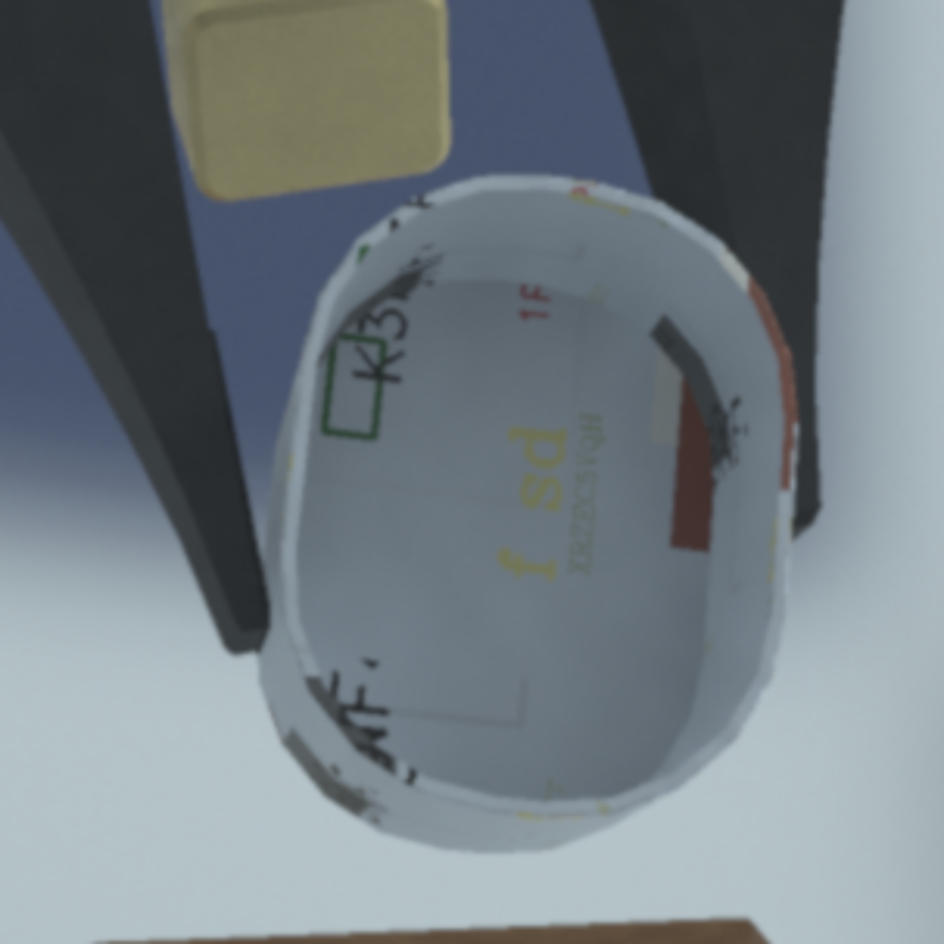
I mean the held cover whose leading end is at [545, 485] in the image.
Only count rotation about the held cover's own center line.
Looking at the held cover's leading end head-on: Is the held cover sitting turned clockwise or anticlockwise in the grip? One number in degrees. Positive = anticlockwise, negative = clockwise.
-18
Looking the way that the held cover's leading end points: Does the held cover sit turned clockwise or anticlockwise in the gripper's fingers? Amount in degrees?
18 deg anticlockwise
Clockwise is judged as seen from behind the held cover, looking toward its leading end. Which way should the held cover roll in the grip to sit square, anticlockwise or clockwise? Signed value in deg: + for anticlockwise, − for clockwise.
-18
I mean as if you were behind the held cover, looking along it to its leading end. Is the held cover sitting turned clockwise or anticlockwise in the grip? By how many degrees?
18 deg anticlockwise
